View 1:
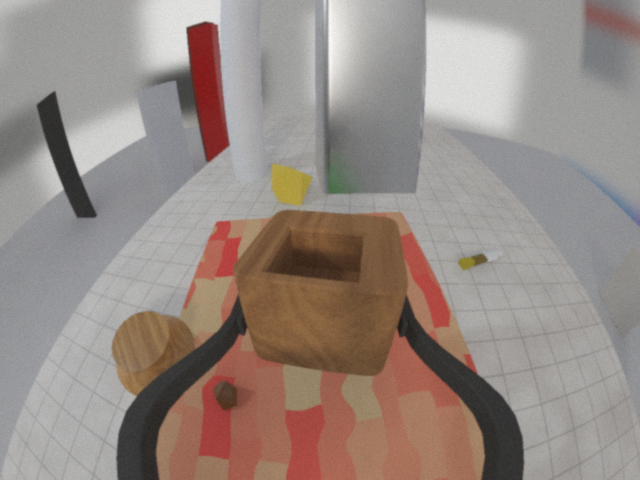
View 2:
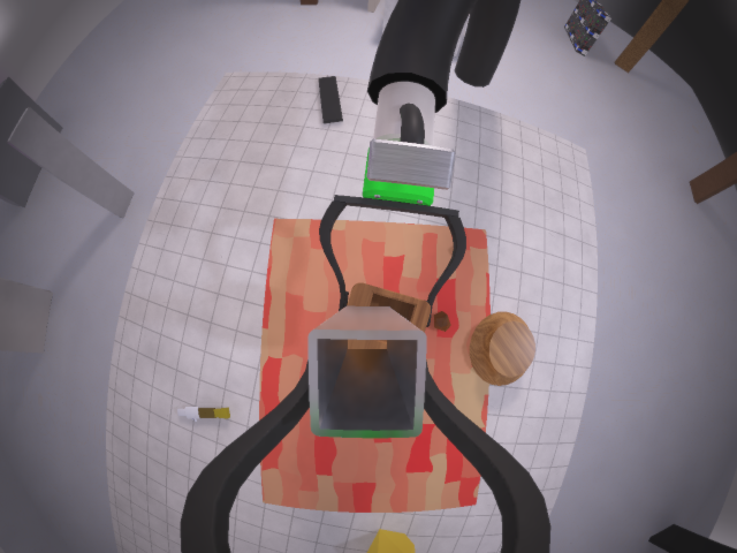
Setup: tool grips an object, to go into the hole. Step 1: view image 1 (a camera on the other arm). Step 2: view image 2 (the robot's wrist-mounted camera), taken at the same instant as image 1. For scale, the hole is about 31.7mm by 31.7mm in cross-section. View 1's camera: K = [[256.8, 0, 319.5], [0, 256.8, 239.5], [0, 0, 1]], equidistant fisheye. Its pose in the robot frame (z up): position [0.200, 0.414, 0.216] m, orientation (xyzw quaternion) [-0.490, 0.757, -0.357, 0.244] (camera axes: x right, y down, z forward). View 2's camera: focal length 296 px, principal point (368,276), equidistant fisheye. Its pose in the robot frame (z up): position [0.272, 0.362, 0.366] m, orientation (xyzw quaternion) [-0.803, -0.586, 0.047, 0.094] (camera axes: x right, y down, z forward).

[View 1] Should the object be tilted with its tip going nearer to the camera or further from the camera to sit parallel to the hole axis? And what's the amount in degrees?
0°
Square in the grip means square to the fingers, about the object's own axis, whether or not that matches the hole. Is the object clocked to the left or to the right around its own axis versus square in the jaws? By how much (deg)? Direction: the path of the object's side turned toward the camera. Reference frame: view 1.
0°
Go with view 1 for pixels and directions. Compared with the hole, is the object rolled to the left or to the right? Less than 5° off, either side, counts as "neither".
right
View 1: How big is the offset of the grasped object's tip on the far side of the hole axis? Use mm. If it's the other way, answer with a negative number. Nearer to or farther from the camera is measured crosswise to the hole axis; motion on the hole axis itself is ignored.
6
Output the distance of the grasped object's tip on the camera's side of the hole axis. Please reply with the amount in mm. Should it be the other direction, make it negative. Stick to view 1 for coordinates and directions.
-6
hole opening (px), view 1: (319,249)
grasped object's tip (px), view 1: (361,179)
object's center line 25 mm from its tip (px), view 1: (364,107)
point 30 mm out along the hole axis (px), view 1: (319,170)
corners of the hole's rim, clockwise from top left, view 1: (290,227), (363,233), (360,280), (264,269)
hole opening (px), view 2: (388,320)
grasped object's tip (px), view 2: (367,329)
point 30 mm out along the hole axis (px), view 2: (391,325)
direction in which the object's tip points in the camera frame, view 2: [0.00, 0.05, 1.00]
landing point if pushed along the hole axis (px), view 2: (367,325)
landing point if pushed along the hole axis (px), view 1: (356,243)
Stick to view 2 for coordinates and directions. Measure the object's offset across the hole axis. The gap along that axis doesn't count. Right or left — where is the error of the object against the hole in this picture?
Left
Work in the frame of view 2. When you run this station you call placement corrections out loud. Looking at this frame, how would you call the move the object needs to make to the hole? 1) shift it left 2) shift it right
2
